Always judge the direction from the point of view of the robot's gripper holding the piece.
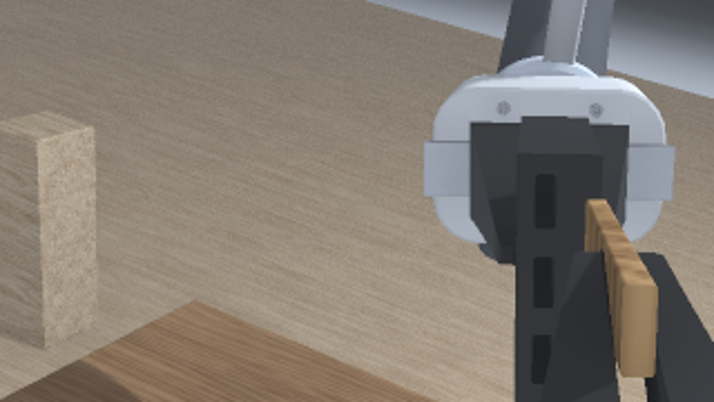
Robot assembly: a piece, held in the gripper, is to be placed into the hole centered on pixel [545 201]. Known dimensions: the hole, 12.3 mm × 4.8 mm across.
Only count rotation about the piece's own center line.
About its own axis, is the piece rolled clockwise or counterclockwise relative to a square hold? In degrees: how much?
0°
